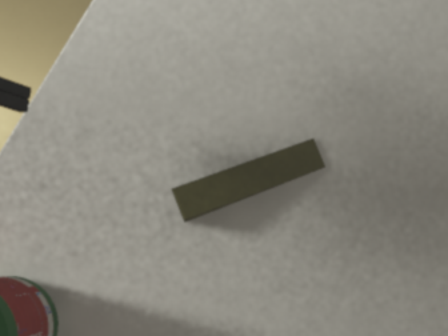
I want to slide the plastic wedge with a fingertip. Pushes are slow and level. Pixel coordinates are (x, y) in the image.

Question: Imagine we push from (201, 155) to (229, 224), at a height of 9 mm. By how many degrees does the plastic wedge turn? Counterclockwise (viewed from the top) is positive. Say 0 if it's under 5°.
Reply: 41
